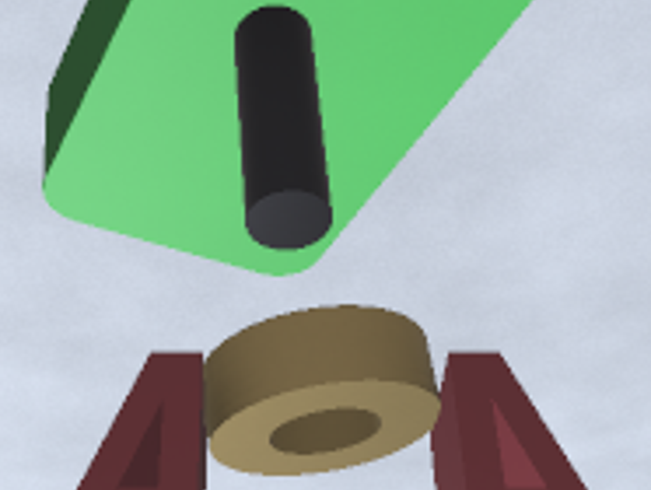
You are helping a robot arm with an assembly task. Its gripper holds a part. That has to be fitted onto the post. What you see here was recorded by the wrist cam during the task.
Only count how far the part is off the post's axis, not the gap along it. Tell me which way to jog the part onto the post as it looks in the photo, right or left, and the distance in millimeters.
Left, 1 millimeter

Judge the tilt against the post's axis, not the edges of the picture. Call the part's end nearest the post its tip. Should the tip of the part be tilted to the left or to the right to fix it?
The tip should be tilted to the right.

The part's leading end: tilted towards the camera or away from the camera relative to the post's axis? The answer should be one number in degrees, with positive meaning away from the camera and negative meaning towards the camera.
-9

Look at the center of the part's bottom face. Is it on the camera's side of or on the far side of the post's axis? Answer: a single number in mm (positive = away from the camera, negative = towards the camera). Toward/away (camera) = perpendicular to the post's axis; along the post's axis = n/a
-10

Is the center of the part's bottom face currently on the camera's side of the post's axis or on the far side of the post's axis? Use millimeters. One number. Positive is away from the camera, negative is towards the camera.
-10
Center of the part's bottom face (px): x=312, y=360
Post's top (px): x=289, y=221
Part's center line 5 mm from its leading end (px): x=320, y=405
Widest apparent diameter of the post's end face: 87 px
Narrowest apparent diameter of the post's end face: 59 px
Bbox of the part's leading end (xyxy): [199, 303, 426, 408]
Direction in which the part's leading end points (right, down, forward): [-0.14, -0.93, 0.35]
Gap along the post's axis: 27 mm
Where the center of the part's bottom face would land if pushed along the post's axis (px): x=293, y=162
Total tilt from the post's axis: 10°
